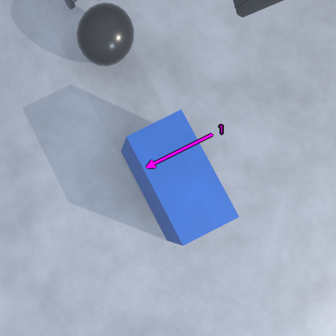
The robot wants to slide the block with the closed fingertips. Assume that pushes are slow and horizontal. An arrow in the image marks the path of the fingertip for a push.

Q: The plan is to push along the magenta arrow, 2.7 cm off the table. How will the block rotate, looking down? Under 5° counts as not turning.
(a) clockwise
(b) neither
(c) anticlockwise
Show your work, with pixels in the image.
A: The push goes from [211, 134] to [147, 166].
In the image, it goes mostly left.
The center of mass is at [173, 180].
The push's line passes above the center of mass.
Pushing left, above the center of mass, turns it counterclockwise.
Answer: c
